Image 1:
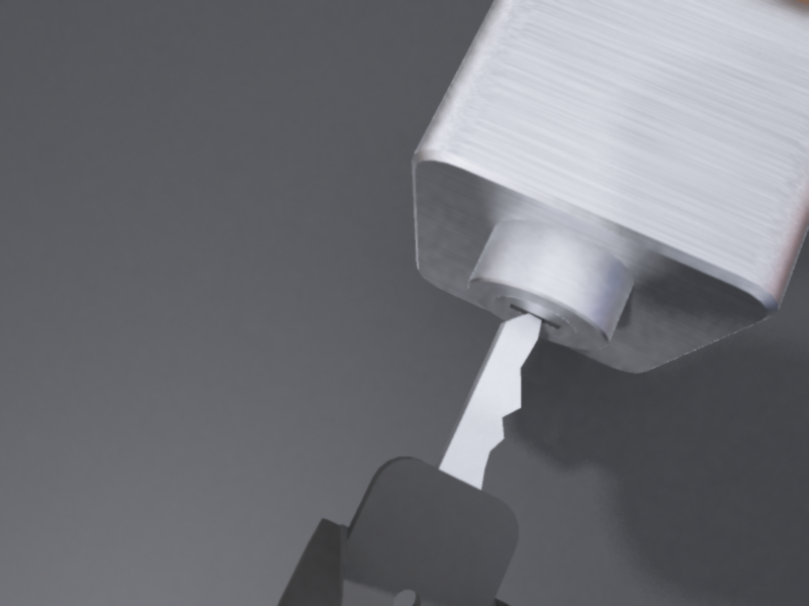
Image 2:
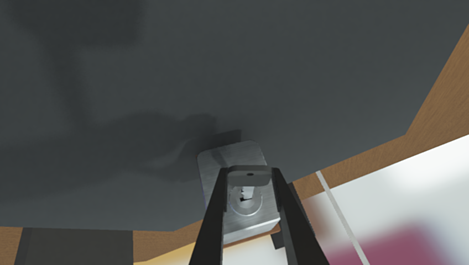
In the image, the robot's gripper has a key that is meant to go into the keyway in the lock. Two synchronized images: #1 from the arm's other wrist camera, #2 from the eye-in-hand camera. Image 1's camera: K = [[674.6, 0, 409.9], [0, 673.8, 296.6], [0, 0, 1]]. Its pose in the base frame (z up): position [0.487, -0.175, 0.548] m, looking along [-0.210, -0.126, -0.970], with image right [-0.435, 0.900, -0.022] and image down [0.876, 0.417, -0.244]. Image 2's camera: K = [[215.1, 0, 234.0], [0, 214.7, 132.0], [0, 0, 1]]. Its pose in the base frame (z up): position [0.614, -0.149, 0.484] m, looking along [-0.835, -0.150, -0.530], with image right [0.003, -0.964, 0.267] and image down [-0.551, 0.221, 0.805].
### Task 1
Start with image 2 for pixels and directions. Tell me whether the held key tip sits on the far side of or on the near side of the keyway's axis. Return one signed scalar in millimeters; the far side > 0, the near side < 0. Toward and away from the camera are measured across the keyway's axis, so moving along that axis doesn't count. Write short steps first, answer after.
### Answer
Image 2: tip at [245, 197], keyway at [245, 198]
Image 1: tip at [532, 317], keyway at [534, 316]
Let g be the gap along the axis, d the offset away from image 2's camera, and s the offset to the right in image 2
s ≈ 0.0 mm
In image 2 it looks 0.7 mm out along the axis: 0.29 g + 0.96 d = 0.7
In image 1 it looks 0.3 mm out along the axis: 0.97 g + 0.23 d - 0.13 s = 0.3
Solving: g = 0.1 mm, d = 0.7 mm
Final answer: 0.7
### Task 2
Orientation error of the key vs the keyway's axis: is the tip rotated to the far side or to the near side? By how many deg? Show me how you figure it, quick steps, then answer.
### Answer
Tip at [245, 197]
50 mm back along its center line: [250, 169]
If it were straight, that would be at [250, 169]
The difference has a component of 0.0 px to the near side
At about 1.75 px/mm, that's 0.0 / 1.75 = 0.0 mm
Its rear end leans asin(0.0 / 50) = 0° that way
Final answer: 0 degrees
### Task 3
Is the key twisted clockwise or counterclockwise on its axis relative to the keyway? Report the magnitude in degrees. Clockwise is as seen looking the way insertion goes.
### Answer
15 degrees clockwise
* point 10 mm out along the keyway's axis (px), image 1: [509, 373]
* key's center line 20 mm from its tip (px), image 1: [480, 432]
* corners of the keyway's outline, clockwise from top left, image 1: [511, 303], [561, 326], [557, 329], [509, 307]
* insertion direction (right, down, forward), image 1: [0.44, -0.88, 0.21]
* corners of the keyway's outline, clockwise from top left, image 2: [239, 198], [250, 194], [251, 198], [240, 202]
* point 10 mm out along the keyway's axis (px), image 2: [246, 194]
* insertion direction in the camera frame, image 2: [0.00, 0.55, 0.83]
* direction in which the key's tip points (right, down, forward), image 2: [0.00, 0.55, 0.83]
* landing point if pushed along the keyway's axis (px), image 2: [245, 197]
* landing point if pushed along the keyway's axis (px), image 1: [532, 316]
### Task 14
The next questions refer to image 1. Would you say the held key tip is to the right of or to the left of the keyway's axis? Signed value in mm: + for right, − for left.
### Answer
-0.3
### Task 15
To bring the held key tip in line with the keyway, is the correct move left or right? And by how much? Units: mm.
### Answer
0.3 mm right
